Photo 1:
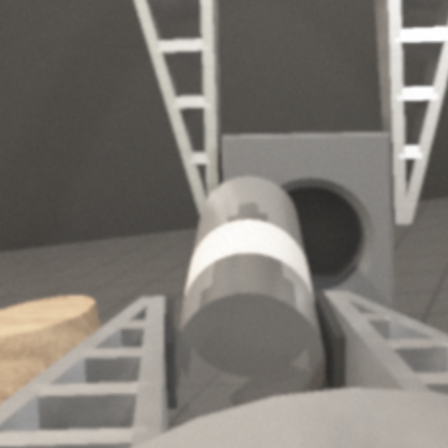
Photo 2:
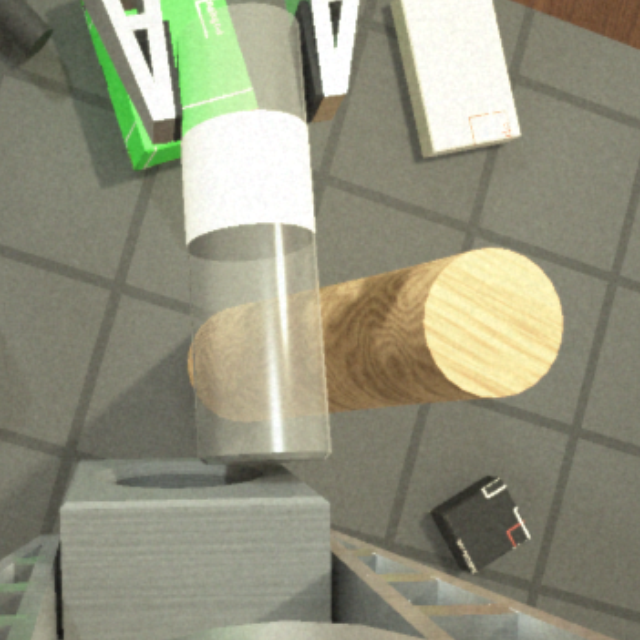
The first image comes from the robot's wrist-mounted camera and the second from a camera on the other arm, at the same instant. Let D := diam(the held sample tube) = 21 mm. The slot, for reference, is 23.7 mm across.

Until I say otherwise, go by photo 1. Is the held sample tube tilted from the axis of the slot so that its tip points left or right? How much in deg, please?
left, 1°
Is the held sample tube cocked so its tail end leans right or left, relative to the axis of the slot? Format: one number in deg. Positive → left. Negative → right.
-1
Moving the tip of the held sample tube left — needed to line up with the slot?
no
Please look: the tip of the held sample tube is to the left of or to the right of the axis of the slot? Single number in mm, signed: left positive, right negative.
13.7
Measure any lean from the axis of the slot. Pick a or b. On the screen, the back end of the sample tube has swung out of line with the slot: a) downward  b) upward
a
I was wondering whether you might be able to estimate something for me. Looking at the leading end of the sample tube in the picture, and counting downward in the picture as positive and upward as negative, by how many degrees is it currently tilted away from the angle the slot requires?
-11°
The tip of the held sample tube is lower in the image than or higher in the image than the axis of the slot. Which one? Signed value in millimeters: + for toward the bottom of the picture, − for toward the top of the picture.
-4.1
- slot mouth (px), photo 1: (311, 240)
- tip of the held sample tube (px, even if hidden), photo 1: (248, 222)
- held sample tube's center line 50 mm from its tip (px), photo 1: (248, 305)
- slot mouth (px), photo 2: (177, 473)
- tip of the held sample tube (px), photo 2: (264, 462)
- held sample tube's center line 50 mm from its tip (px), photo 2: (244, 163)
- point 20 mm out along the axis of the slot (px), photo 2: (175, 352)
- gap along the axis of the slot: 2.2 mm
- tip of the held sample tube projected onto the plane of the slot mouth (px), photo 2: (264, 475)
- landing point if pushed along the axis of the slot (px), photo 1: (248, 221)
